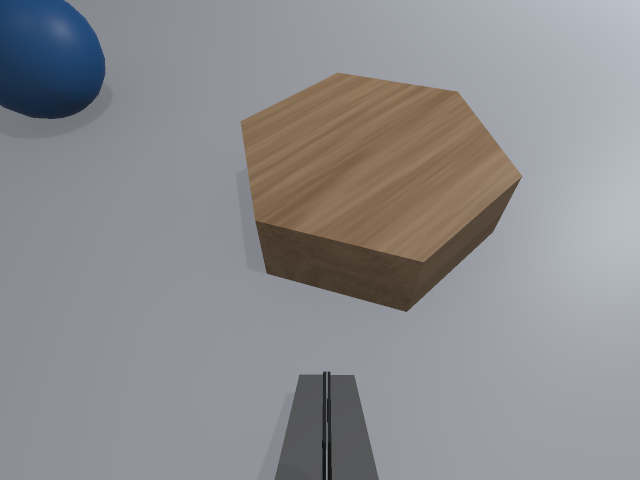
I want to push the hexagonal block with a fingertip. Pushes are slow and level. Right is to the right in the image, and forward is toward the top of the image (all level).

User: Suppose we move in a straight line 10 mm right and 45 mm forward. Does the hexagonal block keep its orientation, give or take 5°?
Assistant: Yes.
